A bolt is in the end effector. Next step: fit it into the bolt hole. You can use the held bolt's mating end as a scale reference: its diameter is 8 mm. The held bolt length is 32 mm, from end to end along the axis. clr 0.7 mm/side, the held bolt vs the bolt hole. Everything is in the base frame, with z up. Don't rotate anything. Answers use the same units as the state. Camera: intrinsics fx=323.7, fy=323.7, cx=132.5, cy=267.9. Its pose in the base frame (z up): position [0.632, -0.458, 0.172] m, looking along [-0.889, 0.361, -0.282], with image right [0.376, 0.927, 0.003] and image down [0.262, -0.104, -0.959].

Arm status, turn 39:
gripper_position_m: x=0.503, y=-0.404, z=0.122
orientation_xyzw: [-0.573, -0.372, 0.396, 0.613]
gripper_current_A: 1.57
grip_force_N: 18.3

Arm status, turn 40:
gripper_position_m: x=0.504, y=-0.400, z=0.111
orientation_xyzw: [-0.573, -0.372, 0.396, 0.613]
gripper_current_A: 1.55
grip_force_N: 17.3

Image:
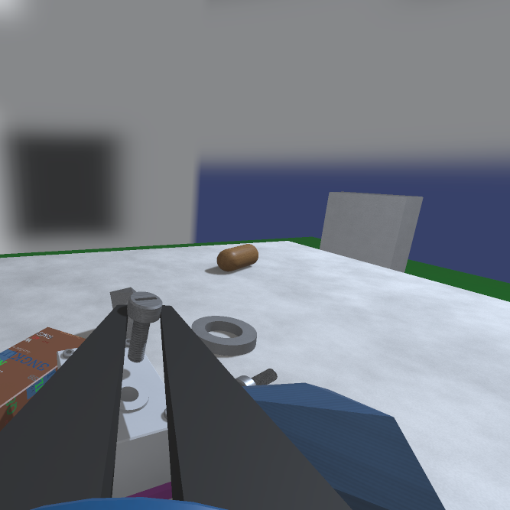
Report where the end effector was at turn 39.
x=0.503, y=-0.404, z=0.122

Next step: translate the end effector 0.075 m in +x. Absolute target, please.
x=0.579, y=-0.400, z=0.111

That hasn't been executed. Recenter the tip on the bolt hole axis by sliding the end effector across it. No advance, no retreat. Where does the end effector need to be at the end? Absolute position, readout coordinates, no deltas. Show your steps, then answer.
Now at x=0.504, y=-0.400, z=0.111
Move by x=0.016, y=-0.010, z=-0.001
x: 0.504 + 0.016 = 0.520
y: -0.400 - 0.010 = -0.410
z: 0.111 - 0.001 = 0.110
=> x=0.520, y=-0.410, z=0.110

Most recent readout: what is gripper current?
1.55 A
